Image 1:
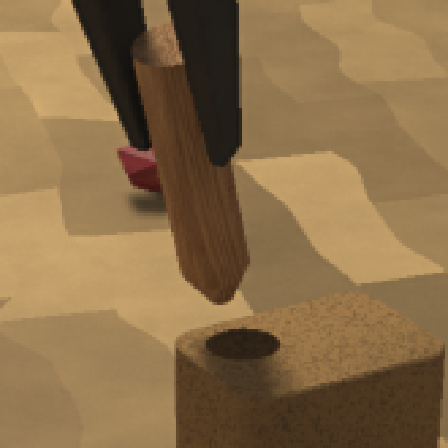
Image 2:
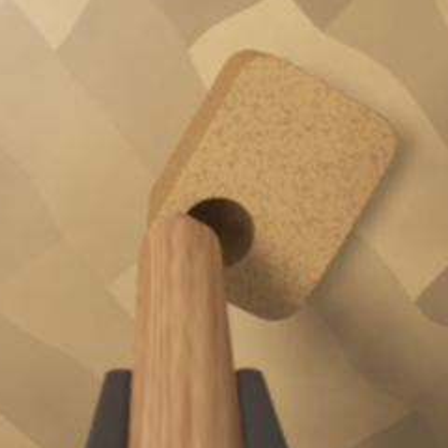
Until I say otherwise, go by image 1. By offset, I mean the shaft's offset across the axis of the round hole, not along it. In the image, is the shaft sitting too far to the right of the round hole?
No
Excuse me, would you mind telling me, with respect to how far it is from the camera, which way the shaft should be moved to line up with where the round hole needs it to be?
Nearer the camera
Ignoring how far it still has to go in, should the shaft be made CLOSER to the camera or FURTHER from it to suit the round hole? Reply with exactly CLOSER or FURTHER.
CLOSER
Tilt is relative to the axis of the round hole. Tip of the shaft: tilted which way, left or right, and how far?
9° to the right
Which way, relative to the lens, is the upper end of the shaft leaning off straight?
Toward the lens
